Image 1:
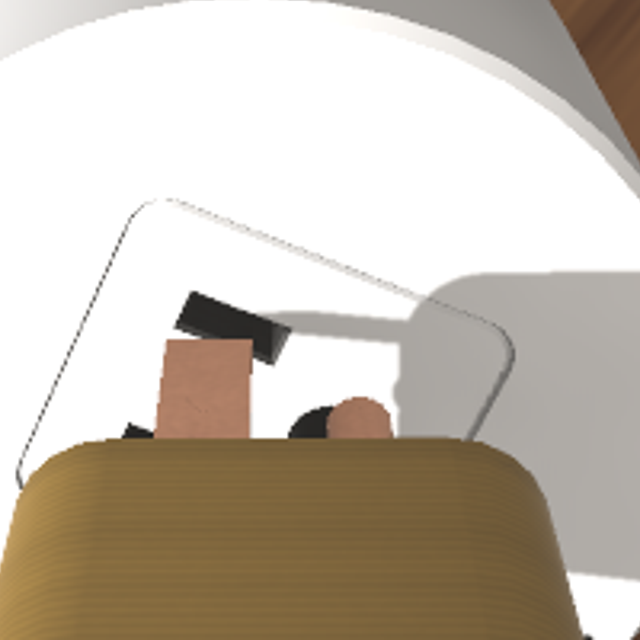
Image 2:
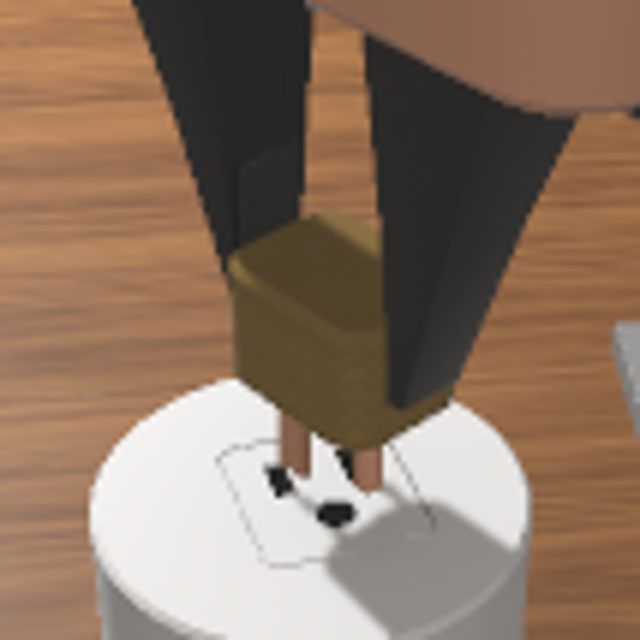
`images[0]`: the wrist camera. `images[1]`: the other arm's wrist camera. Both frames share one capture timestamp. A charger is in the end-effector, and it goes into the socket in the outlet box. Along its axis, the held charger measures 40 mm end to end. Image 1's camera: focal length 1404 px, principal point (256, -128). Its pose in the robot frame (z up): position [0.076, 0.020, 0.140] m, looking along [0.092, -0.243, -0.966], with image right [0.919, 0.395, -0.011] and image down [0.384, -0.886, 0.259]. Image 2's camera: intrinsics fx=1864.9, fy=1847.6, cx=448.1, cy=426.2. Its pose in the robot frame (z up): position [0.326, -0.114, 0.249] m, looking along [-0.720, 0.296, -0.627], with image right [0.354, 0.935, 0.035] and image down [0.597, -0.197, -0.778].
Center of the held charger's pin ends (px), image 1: (279, 420)
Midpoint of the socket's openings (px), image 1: (261, 417)
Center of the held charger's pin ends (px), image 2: (343, 469)
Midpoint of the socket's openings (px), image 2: (325, 491)
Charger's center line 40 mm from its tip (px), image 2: (343, 269)
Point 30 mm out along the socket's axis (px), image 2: (324, 347)
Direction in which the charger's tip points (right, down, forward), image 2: [-0.04, 0.78, 0.63]
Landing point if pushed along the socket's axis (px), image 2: (343, 487)
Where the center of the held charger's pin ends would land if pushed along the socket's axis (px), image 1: (279, 386)
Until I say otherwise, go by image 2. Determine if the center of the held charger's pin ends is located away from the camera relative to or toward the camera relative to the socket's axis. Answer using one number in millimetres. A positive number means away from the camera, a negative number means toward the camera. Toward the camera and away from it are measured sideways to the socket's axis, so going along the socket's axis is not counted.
0.8
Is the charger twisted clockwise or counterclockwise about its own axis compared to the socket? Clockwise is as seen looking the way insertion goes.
Counterclockwise
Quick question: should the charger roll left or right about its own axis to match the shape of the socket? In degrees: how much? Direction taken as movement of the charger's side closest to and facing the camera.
Left, 23.9°
